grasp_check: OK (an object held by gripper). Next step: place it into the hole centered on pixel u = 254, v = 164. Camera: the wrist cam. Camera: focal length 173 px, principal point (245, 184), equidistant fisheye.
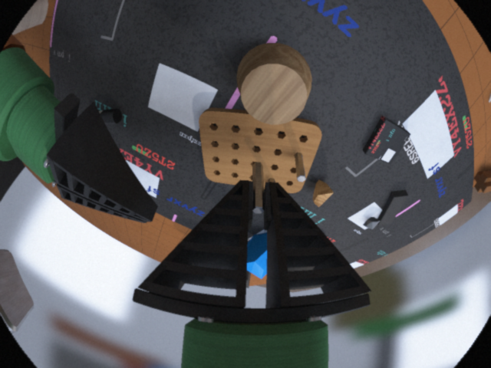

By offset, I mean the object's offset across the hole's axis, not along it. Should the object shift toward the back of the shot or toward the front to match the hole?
Toward the back
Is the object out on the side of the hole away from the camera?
No
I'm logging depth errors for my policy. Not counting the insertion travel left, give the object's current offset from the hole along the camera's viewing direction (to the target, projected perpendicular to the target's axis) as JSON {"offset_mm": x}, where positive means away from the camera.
{"offset_mm": -23}
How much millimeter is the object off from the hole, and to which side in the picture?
2 mm to the right
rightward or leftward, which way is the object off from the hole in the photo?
rightward
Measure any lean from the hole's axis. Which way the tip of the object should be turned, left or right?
It should be turned to the right.
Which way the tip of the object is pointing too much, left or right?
It points too much to the left.
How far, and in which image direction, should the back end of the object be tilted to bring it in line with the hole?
6° to the left
